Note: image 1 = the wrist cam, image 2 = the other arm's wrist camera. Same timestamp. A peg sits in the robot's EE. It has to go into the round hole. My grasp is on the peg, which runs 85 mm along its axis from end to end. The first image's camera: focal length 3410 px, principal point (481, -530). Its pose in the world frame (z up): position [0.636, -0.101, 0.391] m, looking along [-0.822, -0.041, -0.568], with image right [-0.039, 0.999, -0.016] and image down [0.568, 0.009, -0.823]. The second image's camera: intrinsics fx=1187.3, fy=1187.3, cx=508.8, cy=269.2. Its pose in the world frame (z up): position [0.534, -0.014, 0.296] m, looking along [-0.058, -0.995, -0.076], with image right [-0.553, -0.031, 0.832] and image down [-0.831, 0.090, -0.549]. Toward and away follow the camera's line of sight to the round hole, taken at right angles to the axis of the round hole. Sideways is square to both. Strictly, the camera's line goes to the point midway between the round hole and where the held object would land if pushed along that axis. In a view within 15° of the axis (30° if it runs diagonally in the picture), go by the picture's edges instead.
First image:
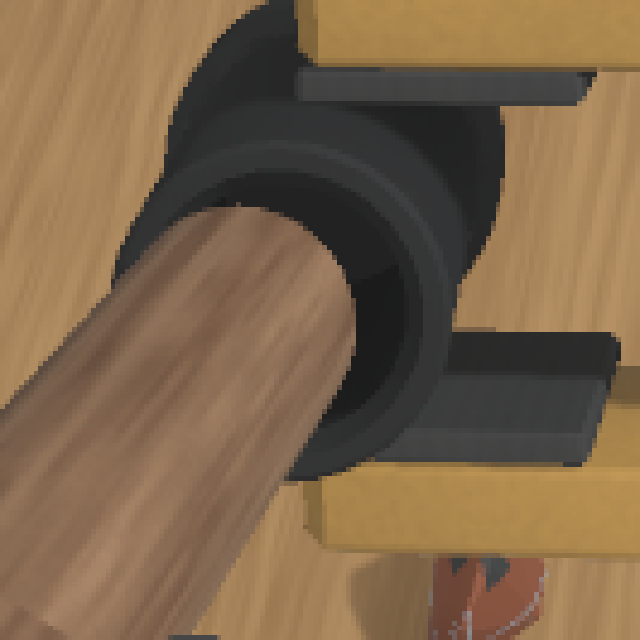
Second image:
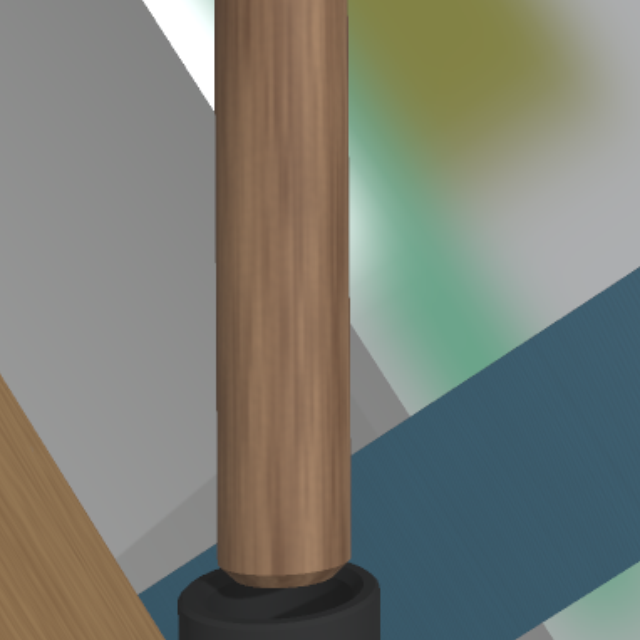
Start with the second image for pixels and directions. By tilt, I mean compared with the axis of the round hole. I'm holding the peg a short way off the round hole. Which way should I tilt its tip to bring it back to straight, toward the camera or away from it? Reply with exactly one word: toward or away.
away
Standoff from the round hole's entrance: 1 mm
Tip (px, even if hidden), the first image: (245, 314)
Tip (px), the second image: (285, 575)
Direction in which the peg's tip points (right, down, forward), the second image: [0.01, 1.00, 0.00]
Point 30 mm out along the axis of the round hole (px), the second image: (272, 259)
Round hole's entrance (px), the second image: (280, 587)
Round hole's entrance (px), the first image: (279, 314)
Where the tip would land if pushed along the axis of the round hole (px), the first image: (247, 311)
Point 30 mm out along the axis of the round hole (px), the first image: (210, 500)
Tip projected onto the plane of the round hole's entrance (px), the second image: (285, 581)

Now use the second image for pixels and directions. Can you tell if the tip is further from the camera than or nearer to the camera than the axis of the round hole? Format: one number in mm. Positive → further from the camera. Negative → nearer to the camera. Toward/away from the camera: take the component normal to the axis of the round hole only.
+2

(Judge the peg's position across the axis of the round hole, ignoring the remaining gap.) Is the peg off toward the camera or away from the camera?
away from the camera
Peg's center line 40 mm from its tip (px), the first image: (45, 583)
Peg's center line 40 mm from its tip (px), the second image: (282, 142)

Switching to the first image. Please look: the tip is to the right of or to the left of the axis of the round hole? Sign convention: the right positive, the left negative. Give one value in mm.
-2
